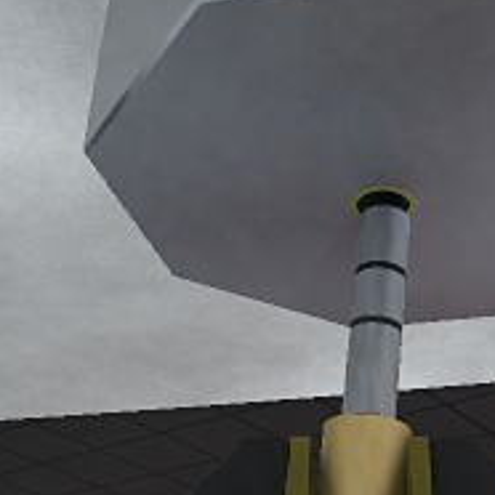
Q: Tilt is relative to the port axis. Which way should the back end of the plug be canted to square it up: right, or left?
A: It should be canted right.
